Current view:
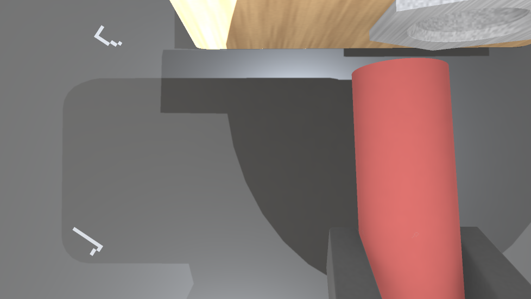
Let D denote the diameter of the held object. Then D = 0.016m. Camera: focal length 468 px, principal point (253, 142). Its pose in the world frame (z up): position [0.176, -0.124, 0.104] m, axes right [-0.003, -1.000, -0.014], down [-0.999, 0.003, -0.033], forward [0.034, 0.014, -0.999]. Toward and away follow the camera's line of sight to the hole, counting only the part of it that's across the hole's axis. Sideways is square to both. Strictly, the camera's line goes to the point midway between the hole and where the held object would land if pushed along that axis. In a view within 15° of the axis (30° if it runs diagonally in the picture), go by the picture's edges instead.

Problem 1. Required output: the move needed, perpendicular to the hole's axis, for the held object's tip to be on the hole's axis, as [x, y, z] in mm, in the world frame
[0.0, -12.3, 0.3]

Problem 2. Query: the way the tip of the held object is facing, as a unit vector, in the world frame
[1.00, 0.02, -0.08]

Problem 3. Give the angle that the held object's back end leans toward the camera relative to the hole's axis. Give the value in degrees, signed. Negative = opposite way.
4

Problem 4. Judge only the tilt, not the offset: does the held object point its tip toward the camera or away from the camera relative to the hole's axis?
Away

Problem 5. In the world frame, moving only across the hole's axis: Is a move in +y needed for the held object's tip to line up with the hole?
No

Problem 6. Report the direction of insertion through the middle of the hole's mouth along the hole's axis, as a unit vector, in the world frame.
[1.00, 0.00, 0.00]

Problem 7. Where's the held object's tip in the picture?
(398, 71)

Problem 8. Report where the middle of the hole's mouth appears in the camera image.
(470, 27)

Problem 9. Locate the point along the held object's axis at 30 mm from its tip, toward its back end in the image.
(408, 248)

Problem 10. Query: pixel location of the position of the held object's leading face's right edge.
(448, 65)

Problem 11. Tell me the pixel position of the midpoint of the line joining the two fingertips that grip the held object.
(401, 249)

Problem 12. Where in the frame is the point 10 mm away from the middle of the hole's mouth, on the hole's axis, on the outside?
(471, 84)

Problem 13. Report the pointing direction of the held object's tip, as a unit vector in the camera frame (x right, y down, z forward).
[-0.02, -0.99, 0.11]

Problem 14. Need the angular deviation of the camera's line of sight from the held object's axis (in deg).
76 deg

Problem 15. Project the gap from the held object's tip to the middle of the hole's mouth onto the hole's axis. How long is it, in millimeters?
7.5 mm

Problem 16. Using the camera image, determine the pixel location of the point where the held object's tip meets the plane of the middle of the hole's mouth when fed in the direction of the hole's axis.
(398, 28)

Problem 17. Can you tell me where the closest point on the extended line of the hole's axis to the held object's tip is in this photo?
(471, 70)
